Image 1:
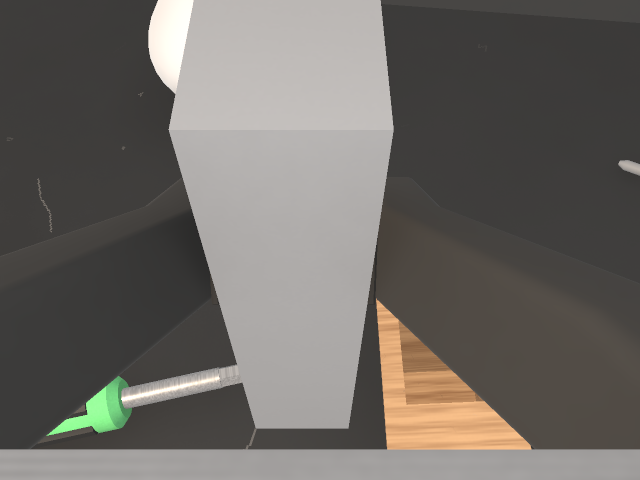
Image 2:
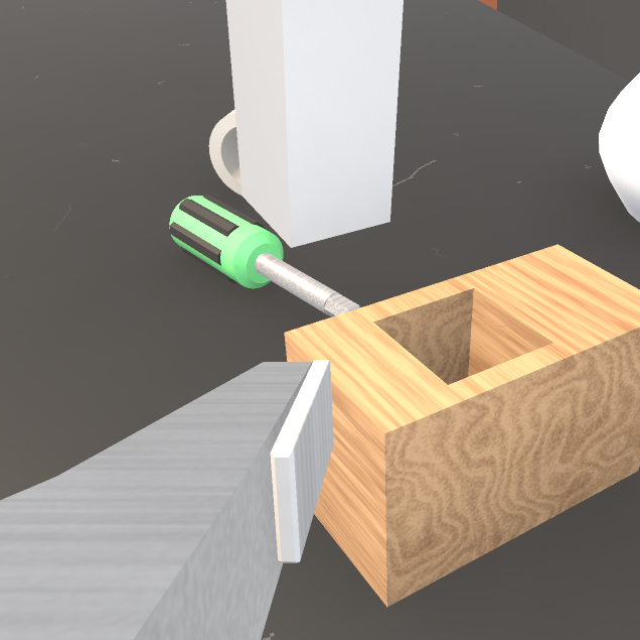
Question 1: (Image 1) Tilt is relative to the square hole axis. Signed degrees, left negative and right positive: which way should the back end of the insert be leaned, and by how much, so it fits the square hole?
-6.5°
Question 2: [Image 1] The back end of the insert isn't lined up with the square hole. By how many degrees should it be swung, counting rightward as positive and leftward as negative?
-6.5°
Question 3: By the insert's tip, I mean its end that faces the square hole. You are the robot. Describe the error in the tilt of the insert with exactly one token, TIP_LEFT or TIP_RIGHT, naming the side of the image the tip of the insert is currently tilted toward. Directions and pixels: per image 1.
TIP_LEFT
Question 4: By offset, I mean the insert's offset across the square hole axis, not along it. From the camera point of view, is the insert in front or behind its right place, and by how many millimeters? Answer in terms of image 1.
In front, 10.1 mm
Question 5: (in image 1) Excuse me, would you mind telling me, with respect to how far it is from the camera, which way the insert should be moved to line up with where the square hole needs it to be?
Farther from the camera
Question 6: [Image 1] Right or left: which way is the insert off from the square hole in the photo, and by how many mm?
Left, 39.8 mm
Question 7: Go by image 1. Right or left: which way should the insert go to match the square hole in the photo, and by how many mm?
Right, 39.8 mm
